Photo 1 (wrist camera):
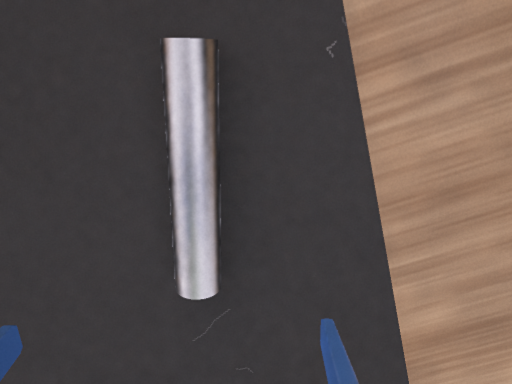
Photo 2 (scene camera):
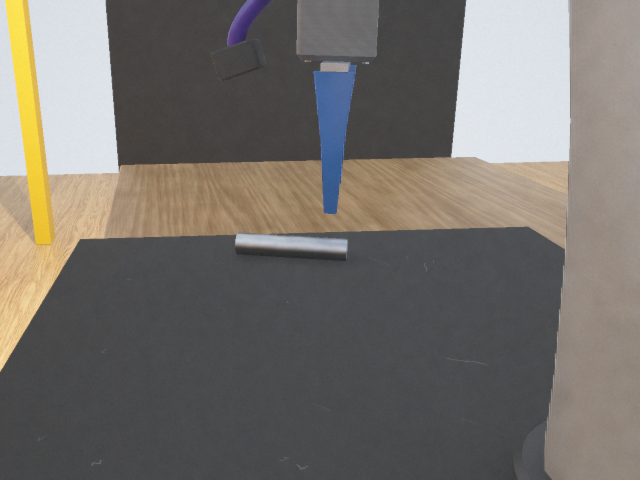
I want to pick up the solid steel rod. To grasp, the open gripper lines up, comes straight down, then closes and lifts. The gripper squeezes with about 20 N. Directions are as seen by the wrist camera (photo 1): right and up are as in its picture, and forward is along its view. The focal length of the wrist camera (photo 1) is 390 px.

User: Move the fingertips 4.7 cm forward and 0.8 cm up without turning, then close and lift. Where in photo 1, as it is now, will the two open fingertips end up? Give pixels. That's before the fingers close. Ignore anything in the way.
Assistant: (90, 273) and (302, 269)

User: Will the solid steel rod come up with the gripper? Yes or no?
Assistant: Yes
